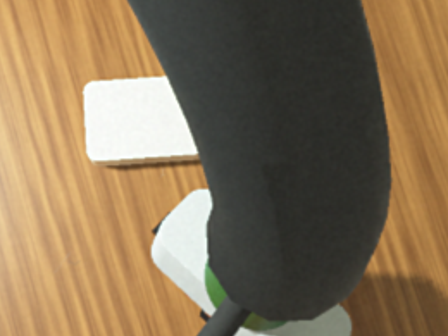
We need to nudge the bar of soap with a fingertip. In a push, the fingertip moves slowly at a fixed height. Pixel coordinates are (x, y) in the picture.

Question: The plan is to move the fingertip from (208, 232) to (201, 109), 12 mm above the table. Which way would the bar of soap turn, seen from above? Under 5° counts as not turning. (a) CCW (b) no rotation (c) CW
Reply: a
